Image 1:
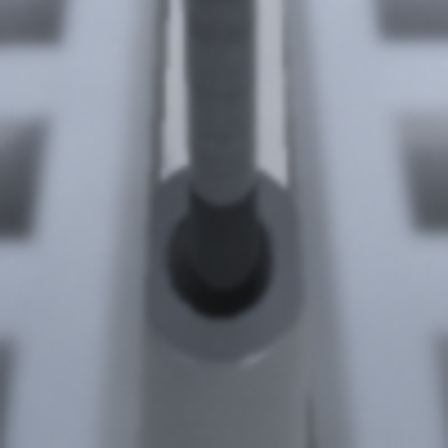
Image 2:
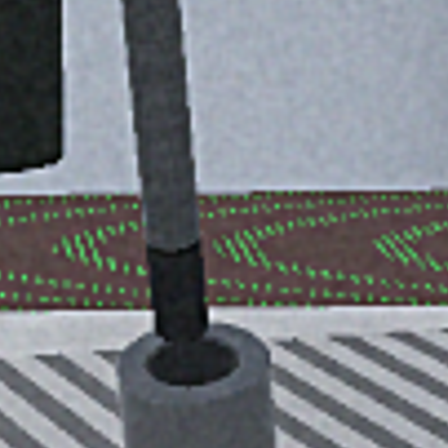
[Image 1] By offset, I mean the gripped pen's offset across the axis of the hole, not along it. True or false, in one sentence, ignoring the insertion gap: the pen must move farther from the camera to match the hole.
True, it must move farther from the camera.

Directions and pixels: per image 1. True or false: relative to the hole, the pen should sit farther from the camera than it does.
True
